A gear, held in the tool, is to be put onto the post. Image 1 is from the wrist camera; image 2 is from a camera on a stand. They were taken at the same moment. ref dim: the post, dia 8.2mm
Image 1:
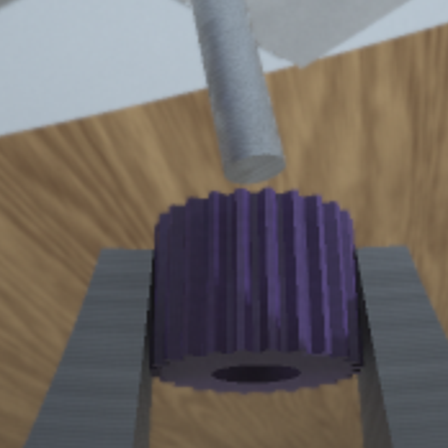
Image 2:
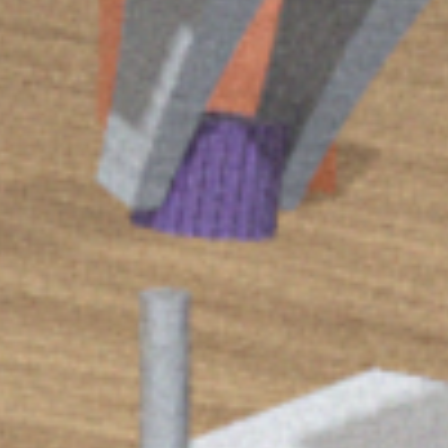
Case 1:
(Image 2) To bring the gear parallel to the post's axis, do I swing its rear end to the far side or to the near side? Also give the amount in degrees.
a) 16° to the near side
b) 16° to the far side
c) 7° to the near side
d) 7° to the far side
c
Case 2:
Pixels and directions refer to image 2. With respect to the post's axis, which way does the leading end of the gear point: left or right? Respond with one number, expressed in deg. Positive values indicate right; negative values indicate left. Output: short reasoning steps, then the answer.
Leading end at (202, 229)
10 mm back along its center line: (211, 166)
If it were straight, that would be at (203, 167)
The difference has a component of 7.7 px right
At about 6.36 px/mm, that's 7.7 / 6.36 = 1.2 mm
Its rear end leans asin(1.2 / 10) = 7° that way, so its leading end points left
=> -7
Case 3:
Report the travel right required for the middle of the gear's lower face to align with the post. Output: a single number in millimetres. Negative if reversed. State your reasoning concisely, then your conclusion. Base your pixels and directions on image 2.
Leading end at (202, 229), post at (165, 294)
Gap along the axis ≈ 11.0 mm
Pushed straight on, it lands at (202, 298)
Its miss has a component of 36.7 px right
Scale that way ≈ 6.35 px/mm
Offset = 36.7 / 6.35 = 5.8 mm
=> -5.8
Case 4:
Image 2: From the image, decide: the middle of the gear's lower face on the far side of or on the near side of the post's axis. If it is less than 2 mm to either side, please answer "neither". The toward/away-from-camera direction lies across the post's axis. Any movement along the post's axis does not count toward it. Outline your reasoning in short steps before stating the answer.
Image 2: leading end at (202, 229), post at (165, 294)
Image 1: leading end at (254, 228), post at (255, 169)
Let g be the gap along the axis, d the offset away from image 2's camera, and s the offset to the right in image 2
s ≈ 5.8 mm
In image 2 it looks 9.9 mm out along the axis: 0.97 g + 0.24 d = 9.9
In image 1 it looks -1.6 mm across the axis (right is positive): -0.74 d - 0.67 s = -1.6
Solving: g = 11.0 mm, d = -3.1 mm
=> Near side
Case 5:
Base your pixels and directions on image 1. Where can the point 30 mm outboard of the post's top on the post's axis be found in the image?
(303, 386)
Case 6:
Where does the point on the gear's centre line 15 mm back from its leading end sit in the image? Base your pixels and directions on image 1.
(256, 348)
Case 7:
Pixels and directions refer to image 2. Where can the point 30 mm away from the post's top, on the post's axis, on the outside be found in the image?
(167, 107)
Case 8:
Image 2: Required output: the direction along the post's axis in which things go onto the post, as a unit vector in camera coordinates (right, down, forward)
[-0.01, 1.00, 0.05]
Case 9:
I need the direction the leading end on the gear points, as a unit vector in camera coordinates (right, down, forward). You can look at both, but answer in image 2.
[-0.12, 0.99, -0.08]
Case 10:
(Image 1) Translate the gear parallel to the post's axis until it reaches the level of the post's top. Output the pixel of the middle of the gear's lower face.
(237, 150)
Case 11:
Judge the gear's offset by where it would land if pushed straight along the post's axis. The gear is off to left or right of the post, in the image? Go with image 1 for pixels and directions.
Left
